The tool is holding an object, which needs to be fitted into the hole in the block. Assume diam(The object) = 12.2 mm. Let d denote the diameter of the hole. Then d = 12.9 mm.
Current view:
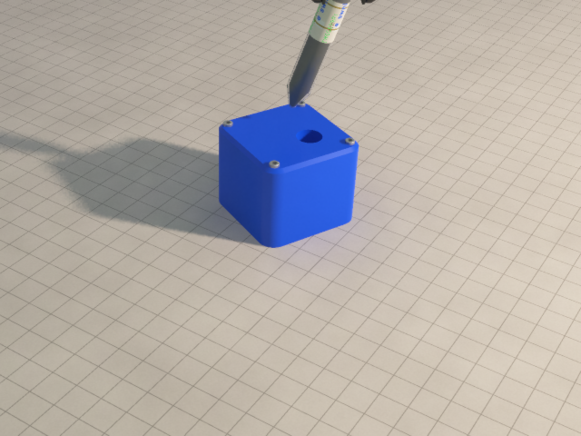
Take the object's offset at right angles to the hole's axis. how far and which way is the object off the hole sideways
9 mm left

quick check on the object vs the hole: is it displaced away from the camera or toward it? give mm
away from the camera, 10 mm

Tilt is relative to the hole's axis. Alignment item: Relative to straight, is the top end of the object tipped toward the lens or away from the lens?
The top end is tipped 7° toward the lens.

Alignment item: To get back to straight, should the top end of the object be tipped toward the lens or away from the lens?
The top end should be tipped 7° away from the lens.

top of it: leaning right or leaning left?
right

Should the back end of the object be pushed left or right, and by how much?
Left, 17°

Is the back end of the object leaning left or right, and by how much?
Right, 17°
